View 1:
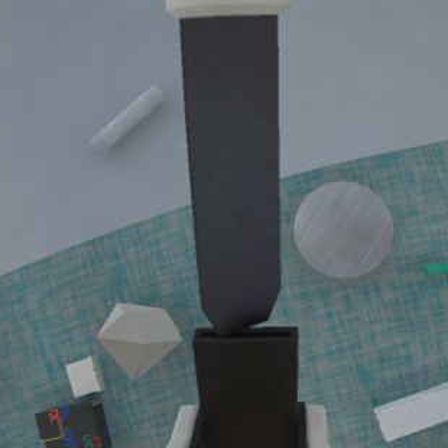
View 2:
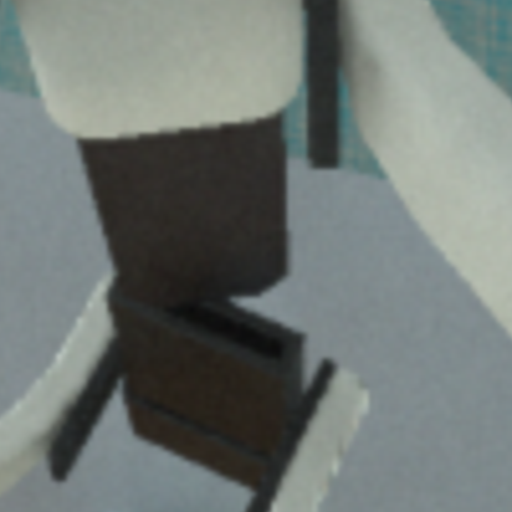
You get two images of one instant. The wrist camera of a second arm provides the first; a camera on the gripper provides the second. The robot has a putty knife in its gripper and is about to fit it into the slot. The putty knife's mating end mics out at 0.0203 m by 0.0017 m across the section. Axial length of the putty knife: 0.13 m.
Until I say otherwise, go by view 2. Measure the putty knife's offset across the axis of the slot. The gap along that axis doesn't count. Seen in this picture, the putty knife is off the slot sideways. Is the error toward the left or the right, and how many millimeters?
Toward the right, 0.7 mm

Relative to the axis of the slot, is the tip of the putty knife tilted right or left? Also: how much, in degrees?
1° right

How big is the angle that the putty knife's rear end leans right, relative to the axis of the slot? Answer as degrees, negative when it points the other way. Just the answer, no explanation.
-1

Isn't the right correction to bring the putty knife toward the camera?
Yes

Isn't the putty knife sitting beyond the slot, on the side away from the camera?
Yes

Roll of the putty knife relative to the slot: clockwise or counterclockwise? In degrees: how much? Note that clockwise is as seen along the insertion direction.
33° counterclockwise

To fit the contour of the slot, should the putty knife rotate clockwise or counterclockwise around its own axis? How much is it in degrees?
33° clockwise
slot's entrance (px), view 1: (245, 332)
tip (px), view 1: (243, 327)
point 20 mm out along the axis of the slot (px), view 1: (241, 255)
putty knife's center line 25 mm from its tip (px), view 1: (238, 230)
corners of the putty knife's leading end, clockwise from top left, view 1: (218, 335), (266, 319), (268, 320), (220, 336)
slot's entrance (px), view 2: (204, 315)
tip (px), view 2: (207, 299)
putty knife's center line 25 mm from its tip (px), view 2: (197, 233)
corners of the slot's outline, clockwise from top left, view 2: (133, 272), (286, 341), (277, 359), (123, 289)
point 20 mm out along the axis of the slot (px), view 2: (197, 262)
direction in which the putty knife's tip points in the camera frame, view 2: [0.02, 0.48, 0.87]
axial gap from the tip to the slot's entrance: 0.2 mm
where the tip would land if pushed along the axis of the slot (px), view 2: (207, 299)
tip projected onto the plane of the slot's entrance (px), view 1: (243, 328)
